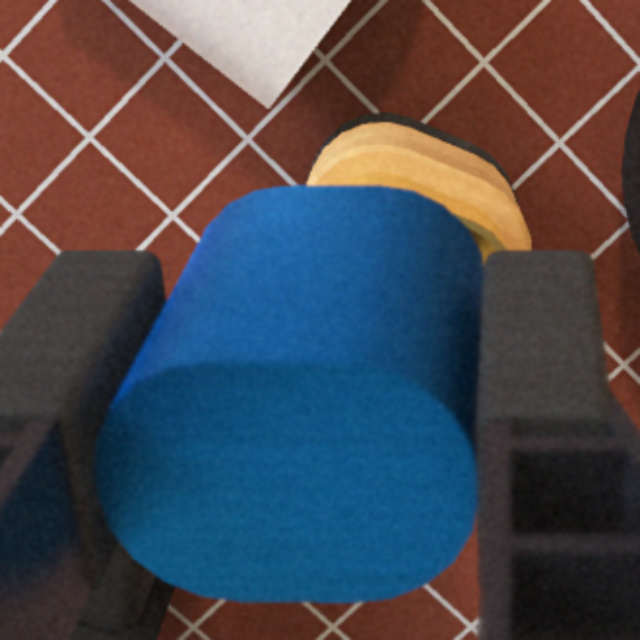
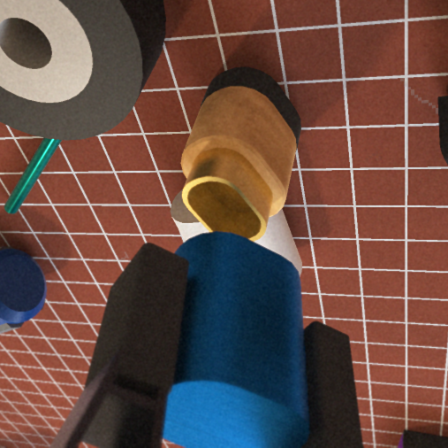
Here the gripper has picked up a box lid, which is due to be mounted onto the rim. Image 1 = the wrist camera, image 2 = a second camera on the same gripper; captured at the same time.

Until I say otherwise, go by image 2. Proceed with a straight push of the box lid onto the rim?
Not yet. Tilt the box lid's tail end 8 degrees left and 8 degrees farther from the camera, pivoting on its leading end. Twist it 24 degrees clockwise, as seen from its tail end. Move the box lid 5.5 mm left and 3.7 mm closer to the camera. Then guide it straight on.
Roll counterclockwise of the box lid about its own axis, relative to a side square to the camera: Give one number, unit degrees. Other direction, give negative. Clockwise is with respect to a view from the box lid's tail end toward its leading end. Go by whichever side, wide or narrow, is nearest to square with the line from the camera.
-30
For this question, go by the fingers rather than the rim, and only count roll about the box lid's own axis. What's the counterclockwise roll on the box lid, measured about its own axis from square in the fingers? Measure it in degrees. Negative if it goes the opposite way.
0
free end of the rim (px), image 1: (412, 269)
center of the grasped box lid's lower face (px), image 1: (340, 287)
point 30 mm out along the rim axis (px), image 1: (414, 361)
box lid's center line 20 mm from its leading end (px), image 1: (310, 398)
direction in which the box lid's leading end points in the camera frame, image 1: [0.04, -0.48, 0.88]
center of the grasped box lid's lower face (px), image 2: (235, 275)
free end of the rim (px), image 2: (224, 212)
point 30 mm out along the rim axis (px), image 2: (187, 336)
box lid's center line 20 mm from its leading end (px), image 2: (231, 359)
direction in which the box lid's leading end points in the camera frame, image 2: [0.05, -0.65, 0.76]
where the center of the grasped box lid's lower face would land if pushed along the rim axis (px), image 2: (246, 230)
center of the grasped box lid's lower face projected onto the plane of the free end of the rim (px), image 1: (346, 257)
